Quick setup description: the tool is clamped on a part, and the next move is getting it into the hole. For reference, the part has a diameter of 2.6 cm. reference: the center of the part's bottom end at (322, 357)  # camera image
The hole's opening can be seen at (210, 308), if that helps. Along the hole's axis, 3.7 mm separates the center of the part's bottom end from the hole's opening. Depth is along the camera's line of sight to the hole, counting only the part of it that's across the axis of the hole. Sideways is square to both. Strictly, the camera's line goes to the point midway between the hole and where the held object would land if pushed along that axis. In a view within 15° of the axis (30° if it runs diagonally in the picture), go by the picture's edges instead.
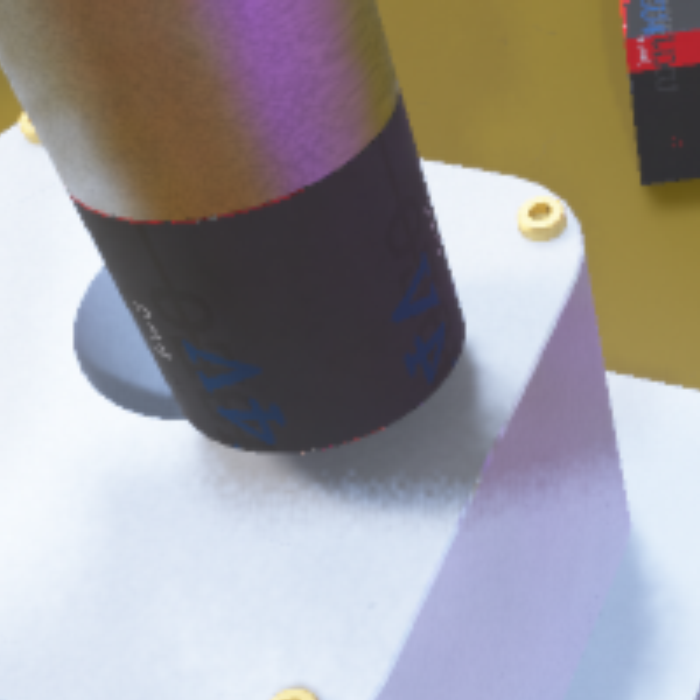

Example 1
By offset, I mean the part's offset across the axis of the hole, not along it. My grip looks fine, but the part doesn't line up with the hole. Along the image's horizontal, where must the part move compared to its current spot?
To the left of it.
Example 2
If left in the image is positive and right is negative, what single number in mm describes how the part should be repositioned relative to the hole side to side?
+7 mm
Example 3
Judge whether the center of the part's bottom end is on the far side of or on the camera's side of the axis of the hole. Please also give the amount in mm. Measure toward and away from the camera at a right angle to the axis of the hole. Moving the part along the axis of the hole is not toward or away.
Camera's side, 15 mm
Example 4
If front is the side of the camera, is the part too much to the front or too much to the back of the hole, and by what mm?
Too much to the front, 15 mm.
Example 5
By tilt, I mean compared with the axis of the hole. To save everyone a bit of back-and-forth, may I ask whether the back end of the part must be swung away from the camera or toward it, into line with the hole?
Toward
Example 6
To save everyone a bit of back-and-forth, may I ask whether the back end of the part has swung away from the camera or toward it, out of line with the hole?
Away
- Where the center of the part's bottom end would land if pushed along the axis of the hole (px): (335, 387)
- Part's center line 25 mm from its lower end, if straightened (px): (205, 96)
